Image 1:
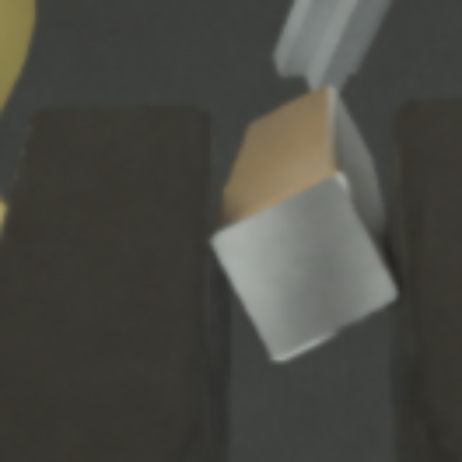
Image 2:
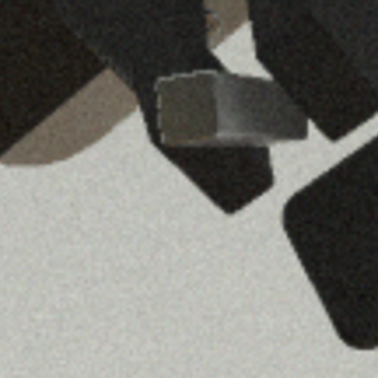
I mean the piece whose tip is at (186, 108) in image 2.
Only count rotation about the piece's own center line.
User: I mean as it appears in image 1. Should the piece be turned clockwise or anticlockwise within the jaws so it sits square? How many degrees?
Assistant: clockwise, 26 deg
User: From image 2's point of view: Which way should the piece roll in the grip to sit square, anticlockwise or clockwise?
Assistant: anticlockwise
